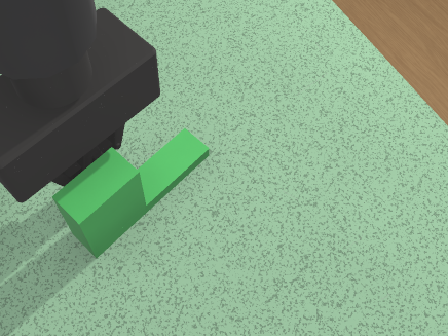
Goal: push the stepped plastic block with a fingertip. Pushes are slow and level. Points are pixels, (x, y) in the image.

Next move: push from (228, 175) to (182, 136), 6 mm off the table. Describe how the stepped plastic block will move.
It slides, and turns counterclockwise by about 25° (seen from above).
